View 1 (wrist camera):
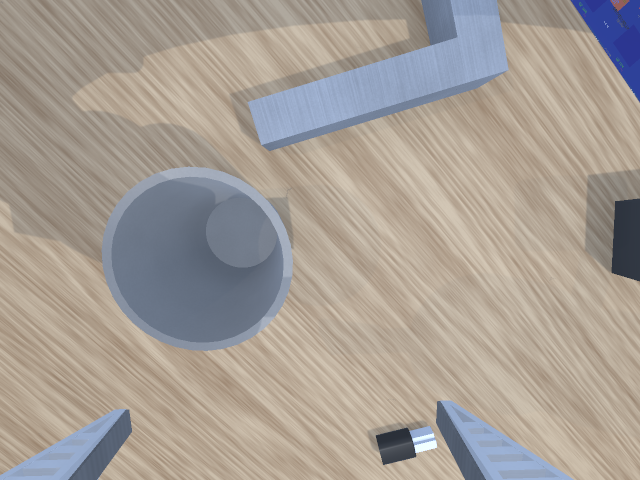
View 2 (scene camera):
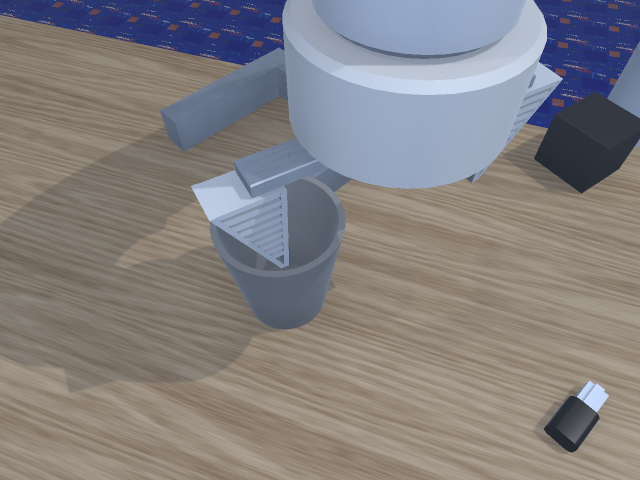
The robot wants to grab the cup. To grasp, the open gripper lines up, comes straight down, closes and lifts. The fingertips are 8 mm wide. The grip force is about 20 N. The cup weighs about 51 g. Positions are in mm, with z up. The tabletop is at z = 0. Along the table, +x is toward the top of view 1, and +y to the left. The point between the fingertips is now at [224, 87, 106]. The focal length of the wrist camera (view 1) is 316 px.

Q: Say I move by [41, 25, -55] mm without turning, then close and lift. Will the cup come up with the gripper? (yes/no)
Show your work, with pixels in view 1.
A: Open fingertips: [134, 251] and [341, 248]
Their height above the table: 50 mm
Way in: clear.
The fingers overlap it by 27 mm from their tips.
Width at the pads: 70 mm
Once gripped, the pads press on it head-on.
Weight: about 51 g
Center of mass: [227, 243], 0 mm horizontally from the middle of where it's gripped
The pads can hold that.
Answer: yes

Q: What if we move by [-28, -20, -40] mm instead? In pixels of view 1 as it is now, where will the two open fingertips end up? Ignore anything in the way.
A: [232, 409] and [441, 404]

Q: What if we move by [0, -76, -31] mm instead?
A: [361, 362] and [589, 356]
